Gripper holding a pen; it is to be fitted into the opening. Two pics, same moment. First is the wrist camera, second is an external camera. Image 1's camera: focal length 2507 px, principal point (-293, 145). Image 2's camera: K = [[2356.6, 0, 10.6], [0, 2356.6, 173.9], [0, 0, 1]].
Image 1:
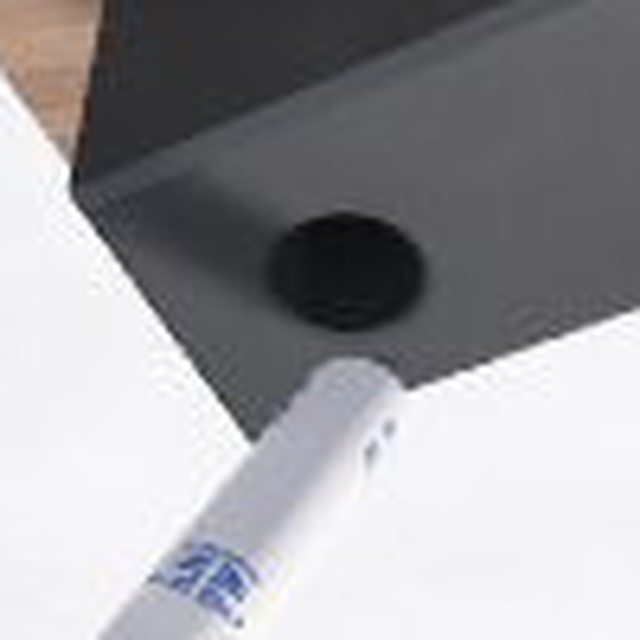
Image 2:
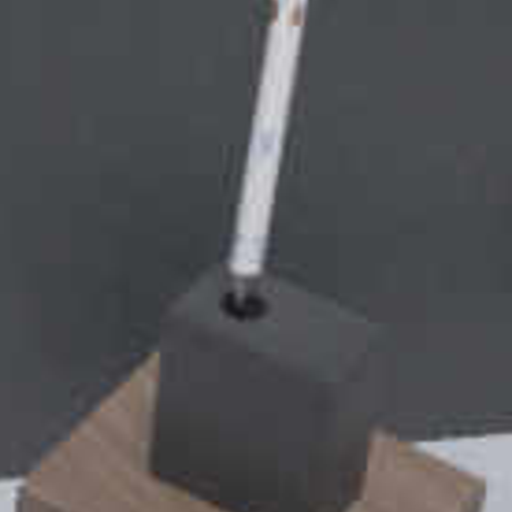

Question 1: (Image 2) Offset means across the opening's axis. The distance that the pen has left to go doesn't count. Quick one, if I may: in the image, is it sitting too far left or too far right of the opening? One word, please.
left
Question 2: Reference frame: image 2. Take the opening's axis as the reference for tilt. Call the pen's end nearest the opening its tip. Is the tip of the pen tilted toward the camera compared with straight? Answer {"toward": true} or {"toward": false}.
{"toward": true}
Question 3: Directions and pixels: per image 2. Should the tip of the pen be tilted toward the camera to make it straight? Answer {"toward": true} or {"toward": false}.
{"toward": false}
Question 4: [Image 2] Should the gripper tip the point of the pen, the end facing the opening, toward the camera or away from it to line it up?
Away from it
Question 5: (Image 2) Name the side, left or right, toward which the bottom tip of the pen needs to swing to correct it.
right
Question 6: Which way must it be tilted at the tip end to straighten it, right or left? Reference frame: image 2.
right
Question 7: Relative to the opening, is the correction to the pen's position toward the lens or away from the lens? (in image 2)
Away from the lens
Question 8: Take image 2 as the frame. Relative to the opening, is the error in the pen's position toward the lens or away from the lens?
Toward the lens
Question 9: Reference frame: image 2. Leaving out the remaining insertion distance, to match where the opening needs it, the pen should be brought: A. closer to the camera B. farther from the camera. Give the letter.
B
